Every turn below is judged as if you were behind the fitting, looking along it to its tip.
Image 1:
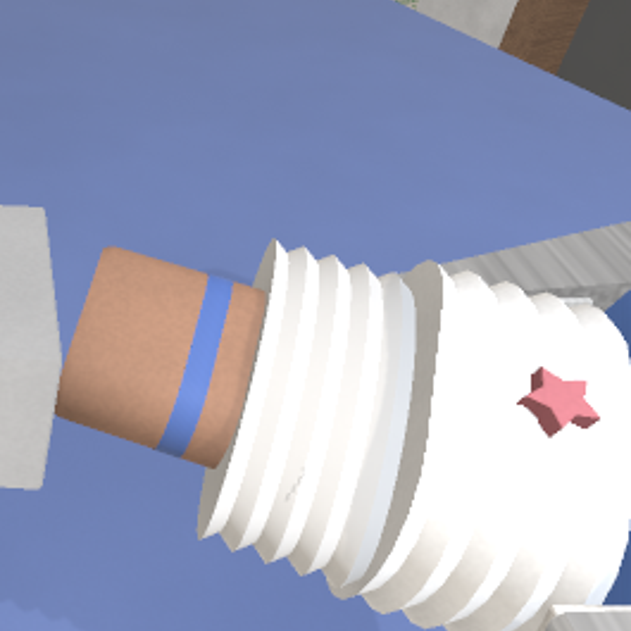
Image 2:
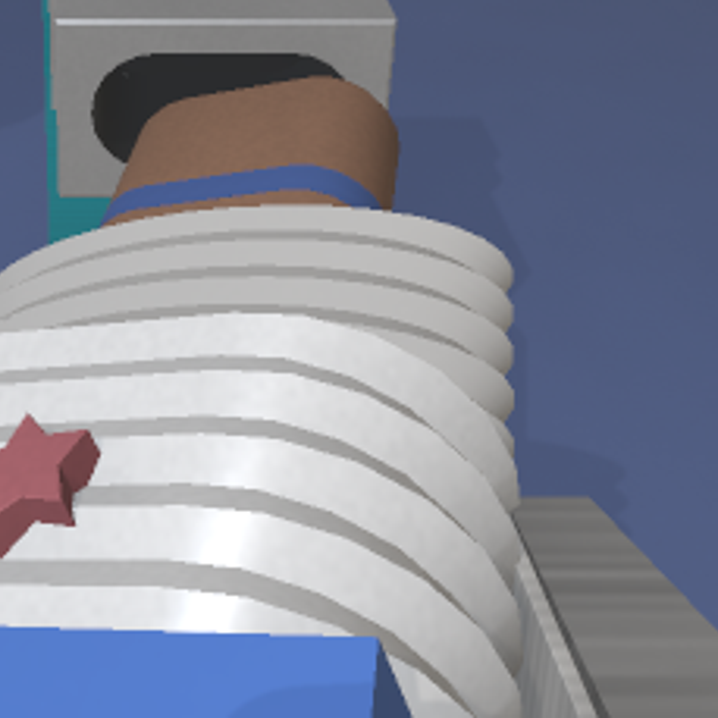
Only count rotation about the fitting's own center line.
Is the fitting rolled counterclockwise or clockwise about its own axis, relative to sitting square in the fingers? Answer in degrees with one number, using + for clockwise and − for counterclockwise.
-22
